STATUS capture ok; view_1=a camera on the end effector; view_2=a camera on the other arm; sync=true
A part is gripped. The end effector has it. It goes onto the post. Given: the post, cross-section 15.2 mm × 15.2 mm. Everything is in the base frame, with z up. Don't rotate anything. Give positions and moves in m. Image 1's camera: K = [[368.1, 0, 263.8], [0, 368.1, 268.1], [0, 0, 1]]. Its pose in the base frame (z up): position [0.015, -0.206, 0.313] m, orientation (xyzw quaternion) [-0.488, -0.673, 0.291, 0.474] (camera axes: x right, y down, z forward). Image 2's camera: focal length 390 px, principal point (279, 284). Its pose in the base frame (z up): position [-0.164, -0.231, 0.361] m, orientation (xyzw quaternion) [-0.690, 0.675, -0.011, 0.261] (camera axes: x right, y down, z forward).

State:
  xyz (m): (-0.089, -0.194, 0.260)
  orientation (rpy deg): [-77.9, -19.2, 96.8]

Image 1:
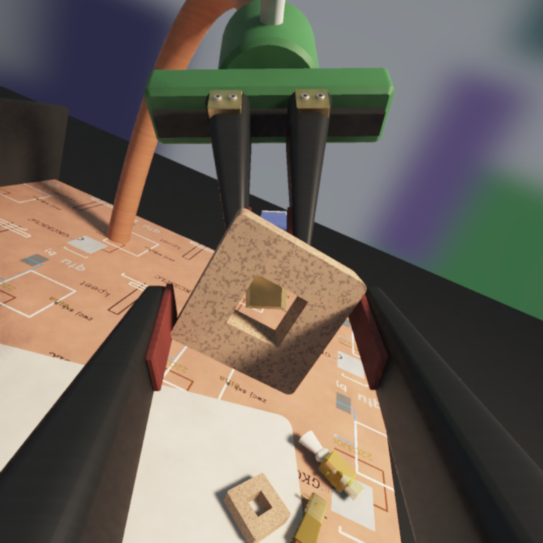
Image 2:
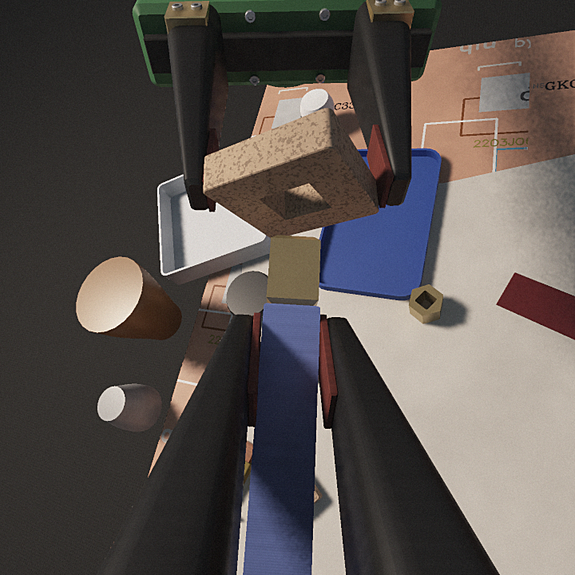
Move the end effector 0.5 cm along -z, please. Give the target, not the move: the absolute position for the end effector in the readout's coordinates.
(-0.089, -0.194, 0.255)
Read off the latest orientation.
[-77.9, -19.2, 96.8]
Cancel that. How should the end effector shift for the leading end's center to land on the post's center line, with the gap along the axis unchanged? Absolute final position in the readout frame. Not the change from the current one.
(-0.089, -0.193, 0.257)
